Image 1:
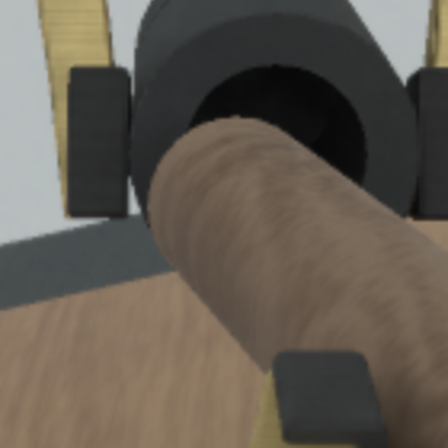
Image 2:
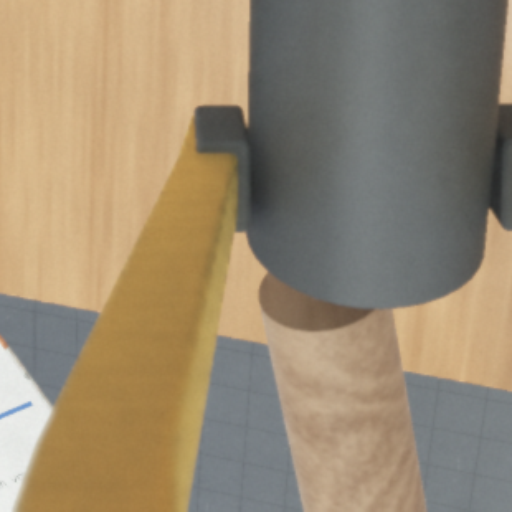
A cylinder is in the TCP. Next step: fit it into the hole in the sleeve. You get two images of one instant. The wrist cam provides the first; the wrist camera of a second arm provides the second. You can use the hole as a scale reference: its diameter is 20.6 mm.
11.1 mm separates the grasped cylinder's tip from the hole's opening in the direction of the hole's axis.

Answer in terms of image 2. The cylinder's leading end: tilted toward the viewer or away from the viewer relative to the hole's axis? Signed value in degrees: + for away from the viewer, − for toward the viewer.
-2
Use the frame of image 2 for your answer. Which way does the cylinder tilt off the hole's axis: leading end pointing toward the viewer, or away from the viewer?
toward
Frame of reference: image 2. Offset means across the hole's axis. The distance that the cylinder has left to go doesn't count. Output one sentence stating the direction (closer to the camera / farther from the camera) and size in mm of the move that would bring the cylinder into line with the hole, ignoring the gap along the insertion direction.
Move it 2 mm closer to the camera.
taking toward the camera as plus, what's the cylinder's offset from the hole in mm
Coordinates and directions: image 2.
-2 mm
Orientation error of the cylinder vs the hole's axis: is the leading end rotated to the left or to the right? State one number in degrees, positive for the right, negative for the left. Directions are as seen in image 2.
-11
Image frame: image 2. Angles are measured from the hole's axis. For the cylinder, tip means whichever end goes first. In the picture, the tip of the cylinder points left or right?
left
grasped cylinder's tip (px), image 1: (233, 203)
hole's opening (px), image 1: (275, 155)
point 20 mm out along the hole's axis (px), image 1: (284, 190)
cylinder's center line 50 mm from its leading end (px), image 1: (359, 319)
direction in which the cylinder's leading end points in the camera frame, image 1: [-0.19, -0.12, 0.97]
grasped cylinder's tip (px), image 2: (322, 287)
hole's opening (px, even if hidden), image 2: (363, 235)
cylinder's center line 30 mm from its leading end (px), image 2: (352, 446)
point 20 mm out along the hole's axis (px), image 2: (357, 352)
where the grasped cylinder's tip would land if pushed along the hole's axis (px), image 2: (325, 221)
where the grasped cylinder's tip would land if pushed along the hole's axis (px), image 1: (230, 184)
